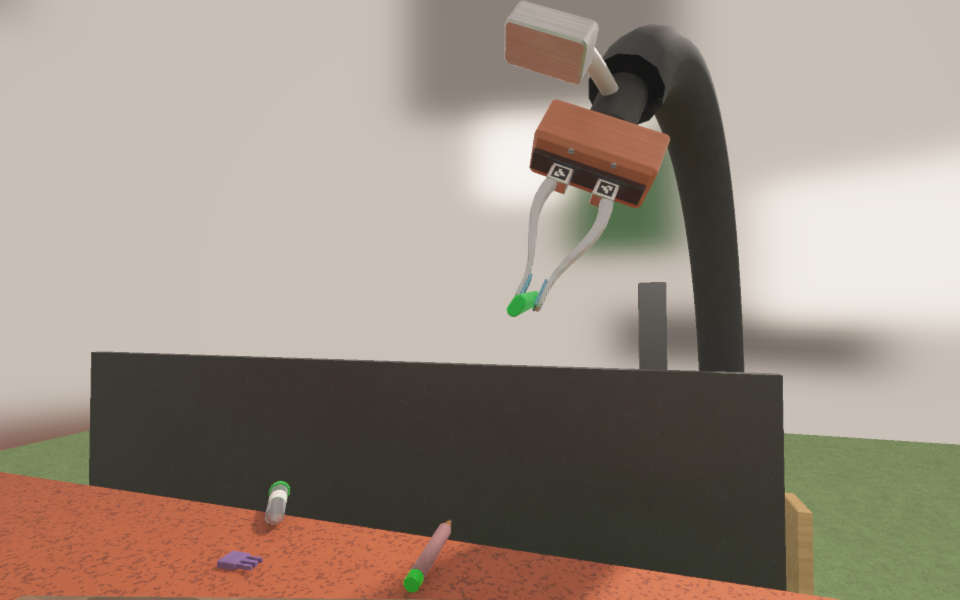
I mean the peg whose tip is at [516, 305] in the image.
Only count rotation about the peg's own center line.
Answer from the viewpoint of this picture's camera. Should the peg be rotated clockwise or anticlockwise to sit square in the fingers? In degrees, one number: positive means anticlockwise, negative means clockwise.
12
